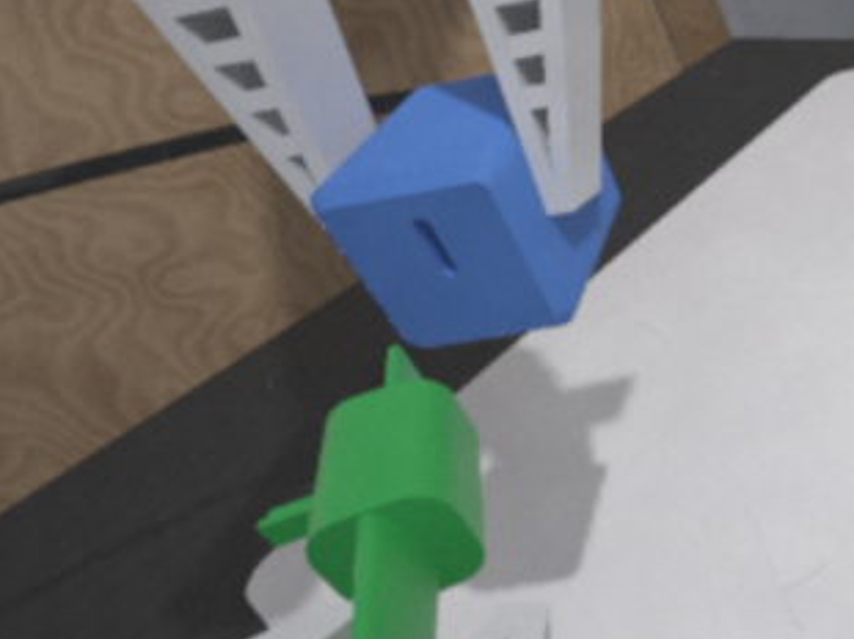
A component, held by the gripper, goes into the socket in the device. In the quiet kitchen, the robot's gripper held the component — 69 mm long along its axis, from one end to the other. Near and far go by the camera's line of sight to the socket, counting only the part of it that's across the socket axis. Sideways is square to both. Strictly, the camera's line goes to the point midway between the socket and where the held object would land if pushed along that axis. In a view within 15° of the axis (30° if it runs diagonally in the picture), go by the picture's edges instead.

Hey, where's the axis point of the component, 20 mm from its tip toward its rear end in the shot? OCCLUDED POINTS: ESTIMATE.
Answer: (404, 475)
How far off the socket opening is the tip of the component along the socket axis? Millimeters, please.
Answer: 19.8 mm
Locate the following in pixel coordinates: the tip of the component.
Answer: (409, 370)
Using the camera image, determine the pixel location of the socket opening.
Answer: (435, 248)
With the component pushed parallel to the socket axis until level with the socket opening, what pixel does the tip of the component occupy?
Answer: (463, 282)
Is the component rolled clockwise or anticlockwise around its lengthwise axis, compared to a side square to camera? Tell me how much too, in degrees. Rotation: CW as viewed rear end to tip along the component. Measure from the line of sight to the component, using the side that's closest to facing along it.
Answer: 28 degrees anticlockwise
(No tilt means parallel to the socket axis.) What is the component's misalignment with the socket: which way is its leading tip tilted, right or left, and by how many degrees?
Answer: Left, 14 degrees
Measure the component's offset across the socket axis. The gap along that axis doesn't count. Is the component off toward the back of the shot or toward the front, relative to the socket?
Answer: Toward the back
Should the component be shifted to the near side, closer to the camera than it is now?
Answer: Yes
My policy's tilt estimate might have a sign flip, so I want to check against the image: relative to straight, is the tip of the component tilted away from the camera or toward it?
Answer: The tip is tilted away from the camera.
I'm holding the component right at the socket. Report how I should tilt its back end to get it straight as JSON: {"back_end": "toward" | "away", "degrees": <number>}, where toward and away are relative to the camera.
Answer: {"back_end": "away", "degrees": 17}
